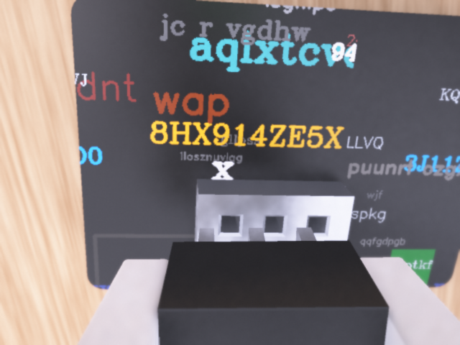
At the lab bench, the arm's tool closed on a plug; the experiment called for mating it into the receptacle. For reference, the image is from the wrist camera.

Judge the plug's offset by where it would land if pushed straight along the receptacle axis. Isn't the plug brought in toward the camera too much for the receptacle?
Yes
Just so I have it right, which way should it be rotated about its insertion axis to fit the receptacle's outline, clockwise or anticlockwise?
Clockwise
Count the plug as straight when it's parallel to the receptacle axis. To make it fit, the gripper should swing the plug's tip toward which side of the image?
Left
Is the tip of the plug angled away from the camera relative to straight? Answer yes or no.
yes
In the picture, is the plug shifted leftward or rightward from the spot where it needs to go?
It's shifted leftward.
